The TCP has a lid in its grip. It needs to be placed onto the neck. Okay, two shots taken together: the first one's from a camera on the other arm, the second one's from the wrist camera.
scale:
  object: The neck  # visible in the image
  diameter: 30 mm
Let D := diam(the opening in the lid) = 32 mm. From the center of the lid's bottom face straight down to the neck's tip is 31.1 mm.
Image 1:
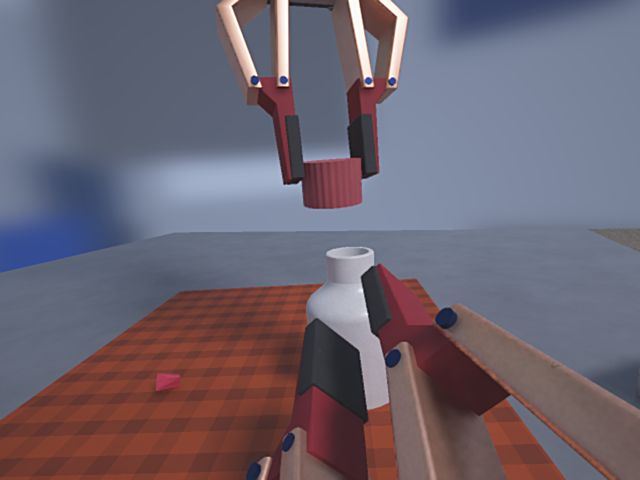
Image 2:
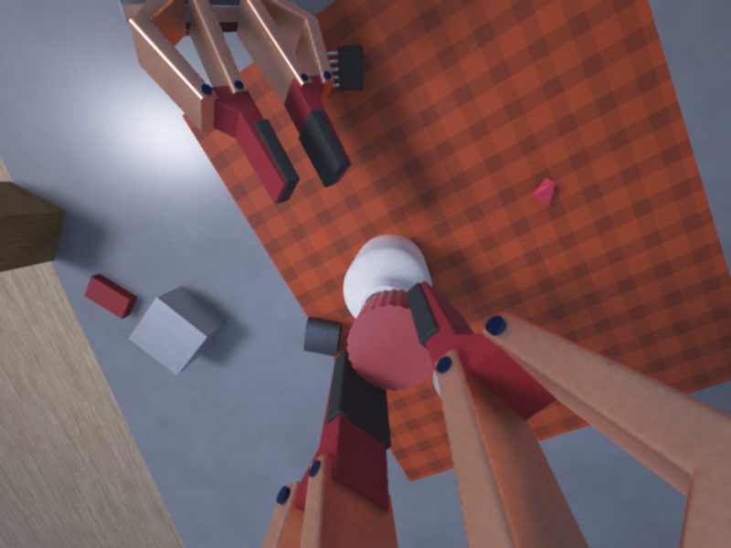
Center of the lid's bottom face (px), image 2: [395, 325]
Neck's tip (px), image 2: [384, 311]
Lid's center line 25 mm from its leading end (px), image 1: [330, 160]

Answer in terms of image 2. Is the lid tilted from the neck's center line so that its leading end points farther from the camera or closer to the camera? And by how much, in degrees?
Farther, 4°

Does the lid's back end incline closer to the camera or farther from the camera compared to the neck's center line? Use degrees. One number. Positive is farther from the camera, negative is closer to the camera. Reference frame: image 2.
-4
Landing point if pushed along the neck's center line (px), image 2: [396, 301]
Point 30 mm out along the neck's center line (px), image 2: [381, 335]

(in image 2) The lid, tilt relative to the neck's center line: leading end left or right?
Right

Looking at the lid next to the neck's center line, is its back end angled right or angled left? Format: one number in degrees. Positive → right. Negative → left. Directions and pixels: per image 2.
-3
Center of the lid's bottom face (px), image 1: [332, 203]

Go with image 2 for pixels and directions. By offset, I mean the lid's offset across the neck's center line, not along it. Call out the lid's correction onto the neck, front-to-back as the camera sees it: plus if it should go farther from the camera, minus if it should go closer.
+6 mm

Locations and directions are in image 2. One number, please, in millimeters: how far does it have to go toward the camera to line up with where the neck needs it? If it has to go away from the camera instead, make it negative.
-6 mm
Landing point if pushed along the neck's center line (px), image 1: [336, 253]
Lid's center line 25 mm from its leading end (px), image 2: [391, 348]
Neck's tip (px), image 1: [349, 251]

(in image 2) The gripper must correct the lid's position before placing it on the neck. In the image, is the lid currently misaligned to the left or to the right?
To the right

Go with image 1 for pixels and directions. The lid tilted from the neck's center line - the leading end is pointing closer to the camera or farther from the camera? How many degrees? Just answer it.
Farther, 5°

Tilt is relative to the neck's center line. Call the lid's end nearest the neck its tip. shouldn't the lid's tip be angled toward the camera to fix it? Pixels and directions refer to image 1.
yes
